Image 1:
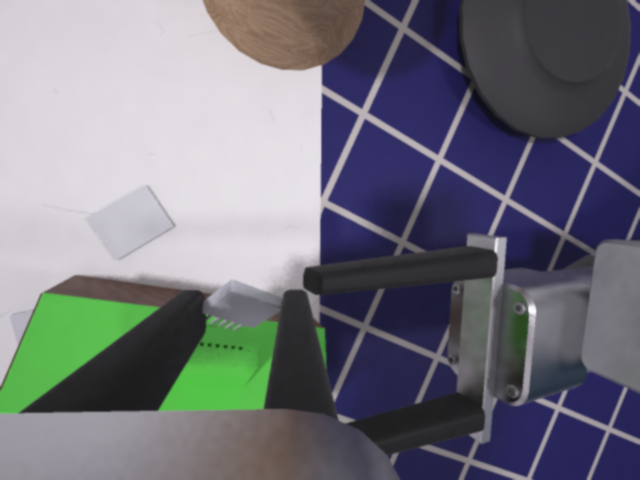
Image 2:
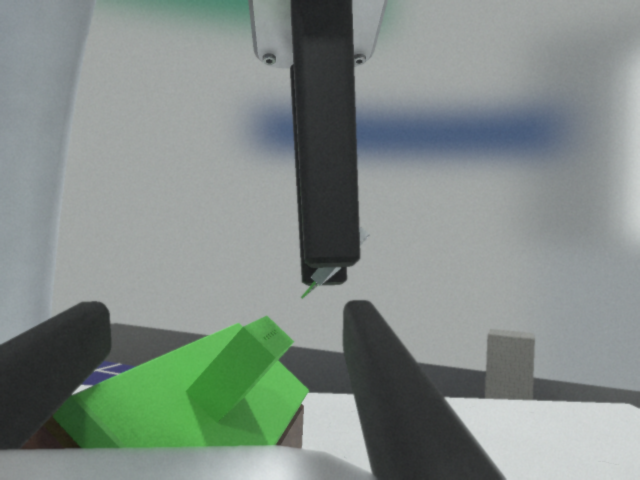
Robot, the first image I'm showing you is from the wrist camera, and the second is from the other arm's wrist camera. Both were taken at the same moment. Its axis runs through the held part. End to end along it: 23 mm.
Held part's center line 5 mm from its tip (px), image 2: [320, 279]
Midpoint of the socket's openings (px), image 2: [271, 334]
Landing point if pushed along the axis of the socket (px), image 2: [273, 331]
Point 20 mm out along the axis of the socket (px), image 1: [232, 321]
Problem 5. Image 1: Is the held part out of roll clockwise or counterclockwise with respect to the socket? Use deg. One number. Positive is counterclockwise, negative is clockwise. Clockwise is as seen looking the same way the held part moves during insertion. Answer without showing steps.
0
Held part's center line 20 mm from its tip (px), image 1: [252, 298]
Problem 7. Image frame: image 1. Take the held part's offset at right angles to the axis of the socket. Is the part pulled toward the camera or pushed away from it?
pulled
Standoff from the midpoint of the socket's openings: 17 mm
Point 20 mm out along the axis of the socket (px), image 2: [316, 284]
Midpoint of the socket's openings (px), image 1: [221, 346]
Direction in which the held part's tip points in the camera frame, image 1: [-0.65, 0.47, 0.59]
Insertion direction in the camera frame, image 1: [-0.34, 0.56, 0.75]
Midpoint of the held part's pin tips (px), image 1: [215, 324]
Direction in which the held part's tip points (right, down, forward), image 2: [-0.58, 0.70, 0.42]
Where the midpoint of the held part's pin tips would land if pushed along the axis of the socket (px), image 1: [207, 345]
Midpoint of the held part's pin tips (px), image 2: [310, 290]
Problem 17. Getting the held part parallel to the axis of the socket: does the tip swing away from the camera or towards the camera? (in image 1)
Away
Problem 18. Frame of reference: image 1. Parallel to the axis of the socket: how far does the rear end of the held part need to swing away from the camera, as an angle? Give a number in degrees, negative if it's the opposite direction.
-6
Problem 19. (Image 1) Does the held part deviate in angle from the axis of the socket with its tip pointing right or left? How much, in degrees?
Left, 20°
